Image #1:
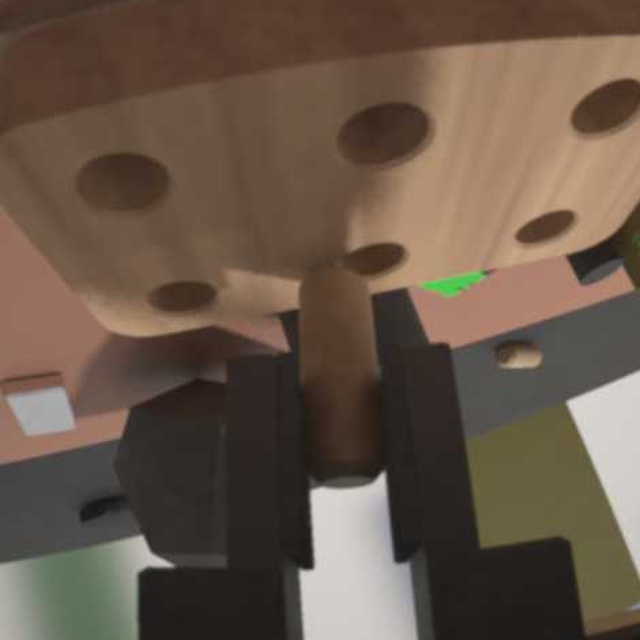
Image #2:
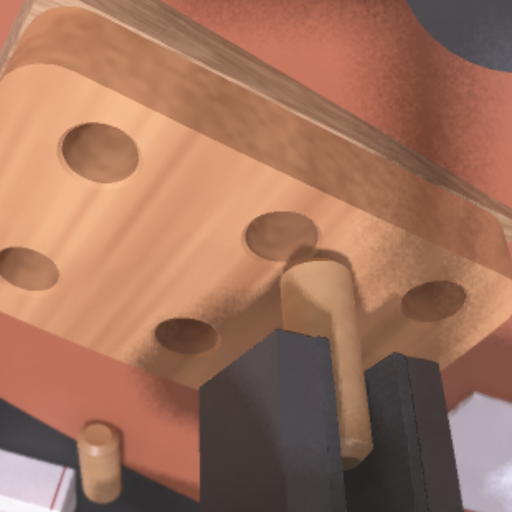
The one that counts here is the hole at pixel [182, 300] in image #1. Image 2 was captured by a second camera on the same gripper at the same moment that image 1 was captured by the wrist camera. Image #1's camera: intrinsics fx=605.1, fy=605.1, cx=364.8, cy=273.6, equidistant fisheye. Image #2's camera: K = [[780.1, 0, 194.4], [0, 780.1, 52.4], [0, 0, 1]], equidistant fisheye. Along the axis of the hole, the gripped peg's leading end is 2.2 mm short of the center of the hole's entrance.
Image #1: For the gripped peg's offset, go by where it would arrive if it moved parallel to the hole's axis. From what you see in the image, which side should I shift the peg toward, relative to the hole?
The left
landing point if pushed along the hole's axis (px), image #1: [330, 268]
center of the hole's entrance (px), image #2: [433, 304]
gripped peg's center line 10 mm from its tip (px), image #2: [320, 322]
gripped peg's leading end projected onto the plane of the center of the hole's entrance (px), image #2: [314, 260]
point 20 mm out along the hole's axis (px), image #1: [196, 413]
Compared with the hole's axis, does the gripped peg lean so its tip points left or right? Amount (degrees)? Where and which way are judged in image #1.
9 degrees right
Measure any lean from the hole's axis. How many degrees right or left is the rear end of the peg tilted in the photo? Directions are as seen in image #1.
9° left.
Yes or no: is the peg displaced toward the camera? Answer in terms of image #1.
Yes
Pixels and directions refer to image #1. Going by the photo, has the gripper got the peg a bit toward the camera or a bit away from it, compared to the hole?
A bit toward the camera, 2.6 mm.
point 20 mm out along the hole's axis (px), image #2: [448, 396]
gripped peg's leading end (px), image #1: [333, 279]
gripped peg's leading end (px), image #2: [314, 269]
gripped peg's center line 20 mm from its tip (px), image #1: [340, 391]
